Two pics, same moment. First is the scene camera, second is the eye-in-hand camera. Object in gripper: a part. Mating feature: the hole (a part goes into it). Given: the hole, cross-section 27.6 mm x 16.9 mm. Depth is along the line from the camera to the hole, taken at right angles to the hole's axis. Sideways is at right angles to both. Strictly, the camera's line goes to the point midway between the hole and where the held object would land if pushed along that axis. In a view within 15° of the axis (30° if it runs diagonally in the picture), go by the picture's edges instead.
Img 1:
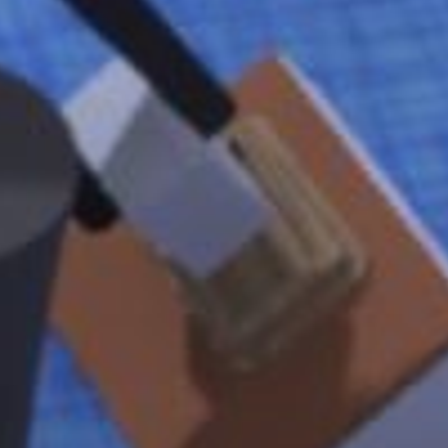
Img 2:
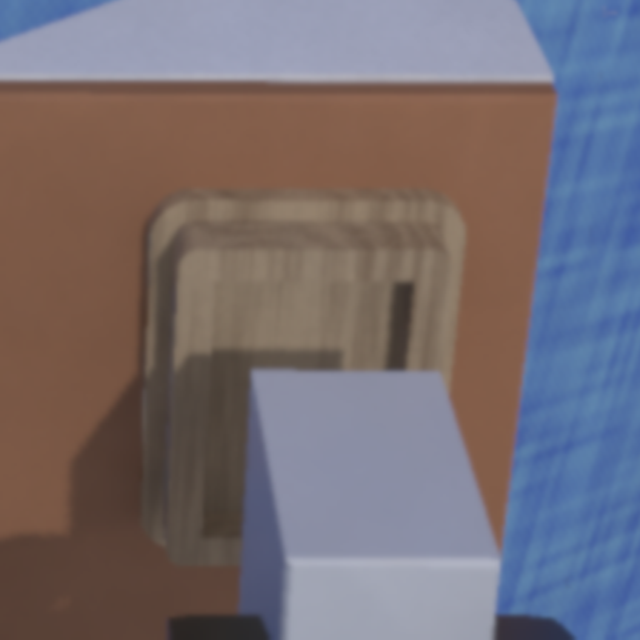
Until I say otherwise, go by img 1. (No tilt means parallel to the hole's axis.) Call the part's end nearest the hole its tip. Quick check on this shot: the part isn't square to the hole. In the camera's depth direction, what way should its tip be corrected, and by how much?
Away from the camera, 2°
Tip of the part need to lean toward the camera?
No
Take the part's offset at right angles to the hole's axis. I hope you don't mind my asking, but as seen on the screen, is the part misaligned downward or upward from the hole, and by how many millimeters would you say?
Upward, 1 mm
